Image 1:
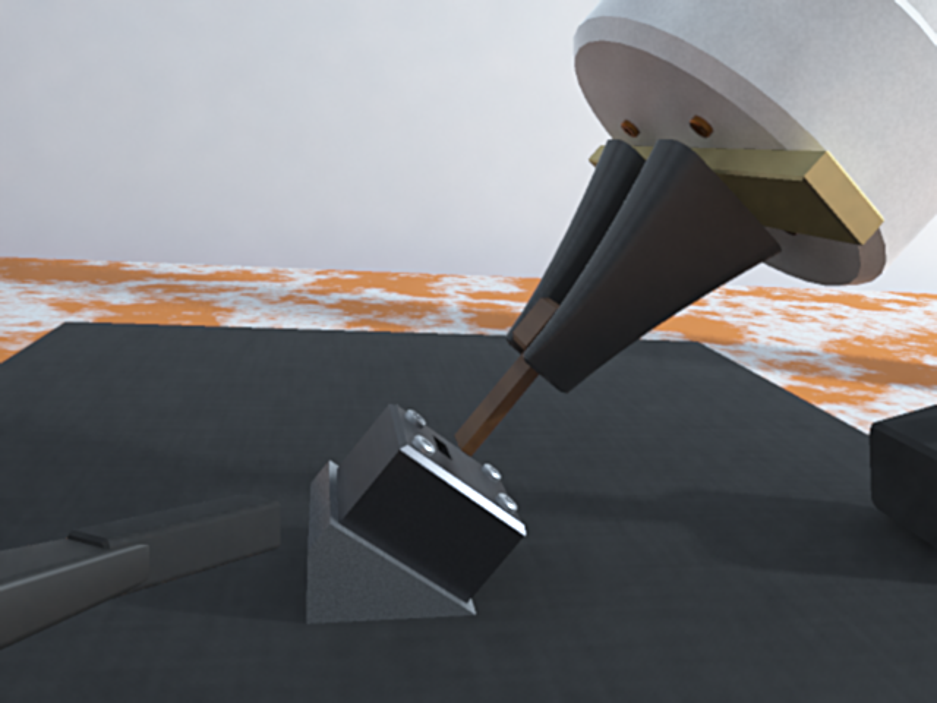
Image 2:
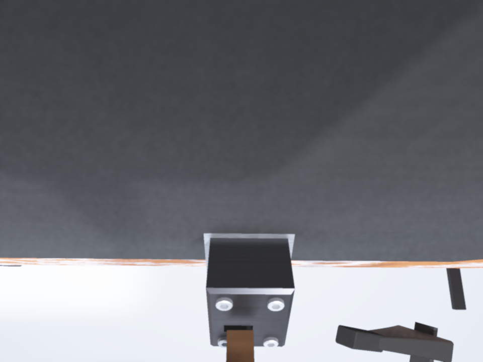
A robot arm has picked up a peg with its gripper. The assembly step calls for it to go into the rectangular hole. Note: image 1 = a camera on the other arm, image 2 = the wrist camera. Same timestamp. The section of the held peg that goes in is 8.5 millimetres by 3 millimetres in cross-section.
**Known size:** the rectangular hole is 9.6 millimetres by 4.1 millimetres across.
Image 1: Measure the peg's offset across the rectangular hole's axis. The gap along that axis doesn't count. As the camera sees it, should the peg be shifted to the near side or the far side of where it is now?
the near side
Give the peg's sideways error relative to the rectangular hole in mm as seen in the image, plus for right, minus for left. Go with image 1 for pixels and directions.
+3.3 mm
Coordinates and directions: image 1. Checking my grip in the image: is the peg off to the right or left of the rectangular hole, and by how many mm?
Right, 3.3 mm
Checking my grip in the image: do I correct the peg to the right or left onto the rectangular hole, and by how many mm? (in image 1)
Left, 3.3 mm
